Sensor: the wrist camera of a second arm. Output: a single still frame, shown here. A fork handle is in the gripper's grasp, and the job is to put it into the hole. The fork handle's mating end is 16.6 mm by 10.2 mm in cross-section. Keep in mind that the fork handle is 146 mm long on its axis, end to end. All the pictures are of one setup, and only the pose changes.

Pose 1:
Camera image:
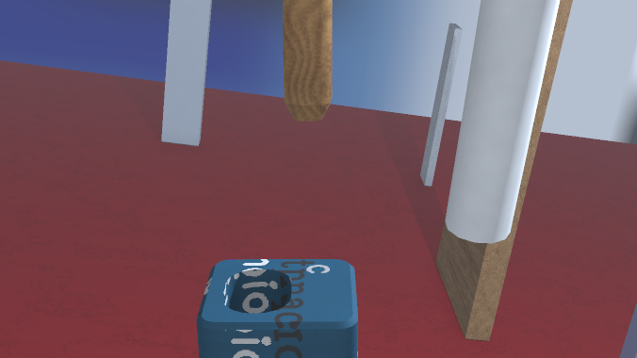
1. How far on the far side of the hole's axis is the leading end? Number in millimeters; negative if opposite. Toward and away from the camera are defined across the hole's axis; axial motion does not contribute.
31

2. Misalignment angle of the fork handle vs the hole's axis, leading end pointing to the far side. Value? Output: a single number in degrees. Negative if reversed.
-5

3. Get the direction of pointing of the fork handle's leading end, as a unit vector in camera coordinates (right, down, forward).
[-0.01, 0.95, 0.32]

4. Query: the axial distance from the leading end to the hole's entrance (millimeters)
27 mm

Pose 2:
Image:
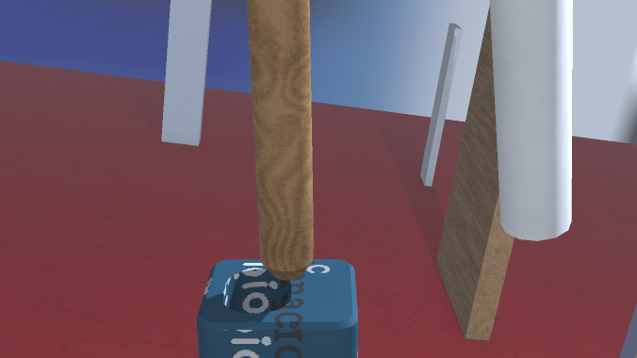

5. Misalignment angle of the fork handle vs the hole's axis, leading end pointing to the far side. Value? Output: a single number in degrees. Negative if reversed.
6

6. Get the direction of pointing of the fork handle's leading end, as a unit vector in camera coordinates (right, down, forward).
[-0.01, 0.87, 0.49]

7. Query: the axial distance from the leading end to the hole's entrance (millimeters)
5 mm

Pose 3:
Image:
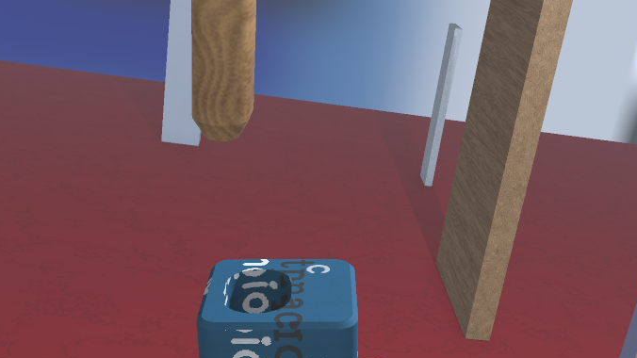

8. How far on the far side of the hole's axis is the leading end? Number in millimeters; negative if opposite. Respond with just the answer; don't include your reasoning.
0

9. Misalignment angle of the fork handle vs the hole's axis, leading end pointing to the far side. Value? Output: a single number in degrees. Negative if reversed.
3

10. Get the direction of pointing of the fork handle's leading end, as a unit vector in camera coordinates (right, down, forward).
[-0.08, 0.90, 0.44]

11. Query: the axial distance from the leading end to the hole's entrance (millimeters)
33 mm

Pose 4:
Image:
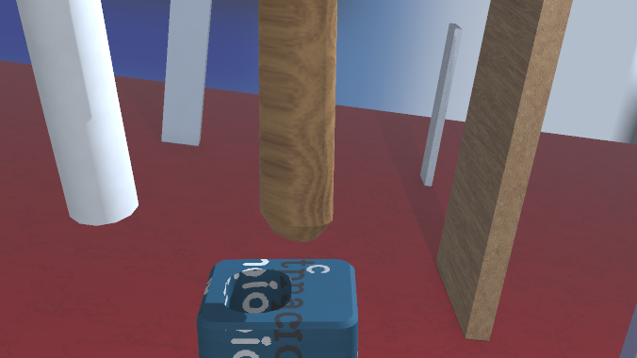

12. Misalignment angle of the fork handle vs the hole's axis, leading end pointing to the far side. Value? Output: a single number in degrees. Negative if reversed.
-4

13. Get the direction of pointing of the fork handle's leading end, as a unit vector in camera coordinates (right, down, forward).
[-0.03, 0.94, 0.33]

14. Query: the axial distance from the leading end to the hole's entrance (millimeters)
12 mm

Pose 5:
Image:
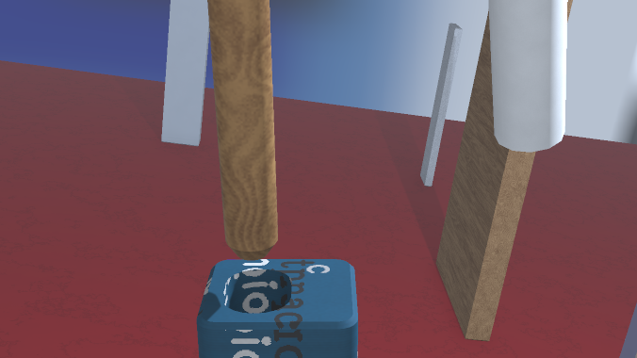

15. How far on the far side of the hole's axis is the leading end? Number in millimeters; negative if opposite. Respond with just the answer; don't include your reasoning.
3

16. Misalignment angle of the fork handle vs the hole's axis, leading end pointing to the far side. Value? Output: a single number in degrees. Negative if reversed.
7

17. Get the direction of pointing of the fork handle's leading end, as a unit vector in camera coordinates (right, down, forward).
[-0.01, 0.86, 0.51]

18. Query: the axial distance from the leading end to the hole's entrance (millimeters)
8 mm

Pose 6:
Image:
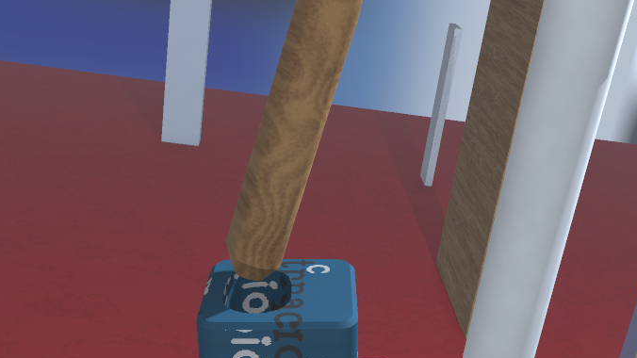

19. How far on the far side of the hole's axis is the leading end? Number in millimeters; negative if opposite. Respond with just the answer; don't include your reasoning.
5

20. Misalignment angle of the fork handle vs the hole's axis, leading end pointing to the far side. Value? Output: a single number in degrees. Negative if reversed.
-5

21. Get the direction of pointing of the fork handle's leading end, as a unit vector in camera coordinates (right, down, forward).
[-0.31, 0.91, 0.27]

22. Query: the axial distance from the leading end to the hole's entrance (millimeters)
2 mm

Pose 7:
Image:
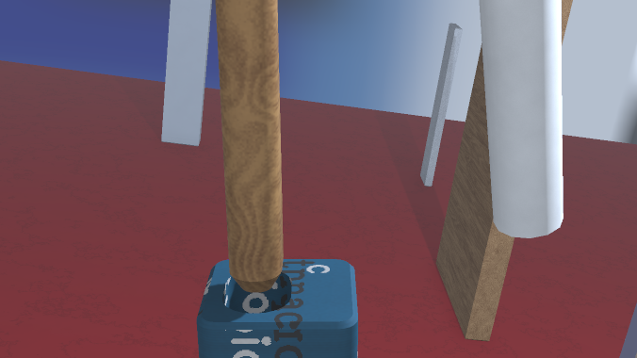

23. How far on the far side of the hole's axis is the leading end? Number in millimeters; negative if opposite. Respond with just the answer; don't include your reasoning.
0

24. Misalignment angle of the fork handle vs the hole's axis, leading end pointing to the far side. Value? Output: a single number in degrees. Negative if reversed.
0

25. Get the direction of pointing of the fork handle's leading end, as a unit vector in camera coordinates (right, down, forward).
[-0.01, 0.92, 0.40]

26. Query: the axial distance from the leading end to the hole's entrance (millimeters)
2 mm

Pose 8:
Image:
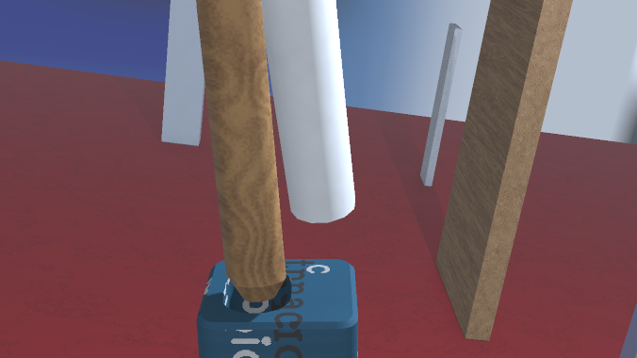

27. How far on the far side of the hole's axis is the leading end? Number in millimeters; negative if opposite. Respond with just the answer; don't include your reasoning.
-5

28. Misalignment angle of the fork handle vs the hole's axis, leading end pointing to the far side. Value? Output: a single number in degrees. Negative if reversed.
-8

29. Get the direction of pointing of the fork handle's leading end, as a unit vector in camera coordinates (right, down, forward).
[0.06, 0.96, 0.28]

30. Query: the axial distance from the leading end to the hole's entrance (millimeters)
2 mm
